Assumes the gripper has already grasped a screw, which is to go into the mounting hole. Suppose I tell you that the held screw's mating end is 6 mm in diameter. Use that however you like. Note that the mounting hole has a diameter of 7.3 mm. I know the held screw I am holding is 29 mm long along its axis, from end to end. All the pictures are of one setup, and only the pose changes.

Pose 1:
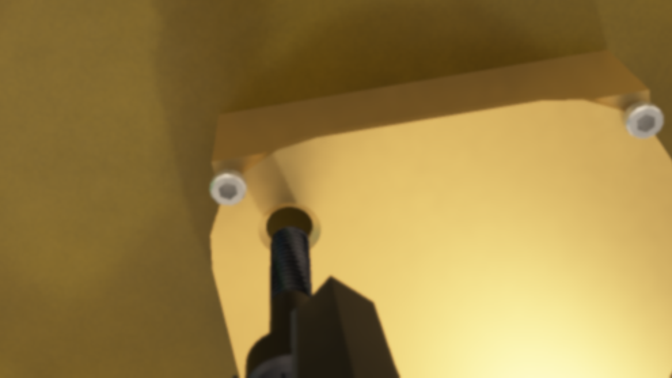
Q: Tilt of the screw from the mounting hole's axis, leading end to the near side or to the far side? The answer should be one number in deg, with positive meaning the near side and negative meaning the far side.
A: 0
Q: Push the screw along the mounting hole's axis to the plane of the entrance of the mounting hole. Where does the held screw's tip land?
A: (289, 230)

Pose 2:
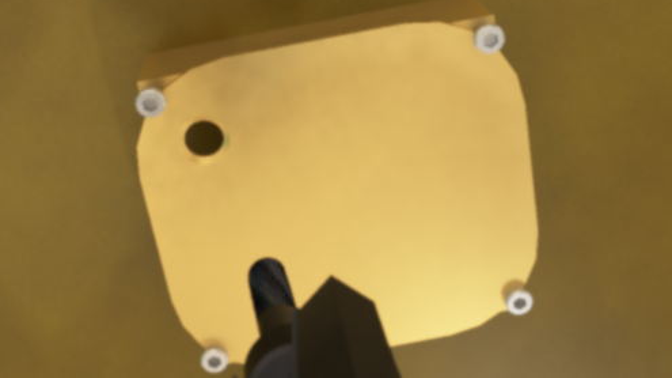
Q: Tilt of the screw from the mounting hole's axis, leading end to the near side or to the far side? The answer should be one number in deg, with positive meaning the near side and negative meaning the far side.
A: -9
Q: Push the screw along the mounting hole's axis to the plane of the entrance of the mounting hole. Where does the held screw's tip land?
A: (262, 181)

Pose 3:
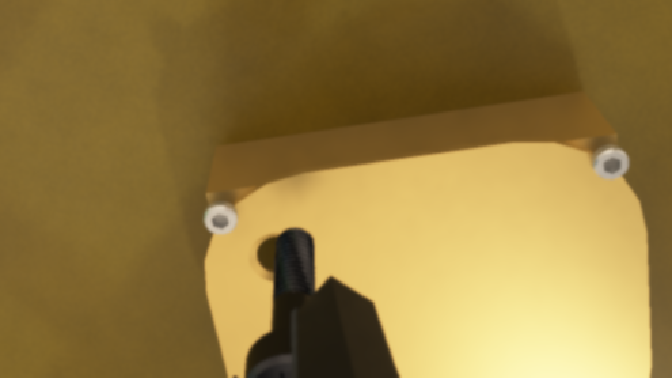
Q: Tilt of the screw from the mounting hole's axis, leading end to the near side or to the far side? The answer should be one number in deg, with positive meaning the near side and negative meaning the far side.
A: 0
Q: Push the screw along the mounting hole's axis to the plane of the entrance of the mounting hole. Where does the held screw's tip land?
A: (295, 209)
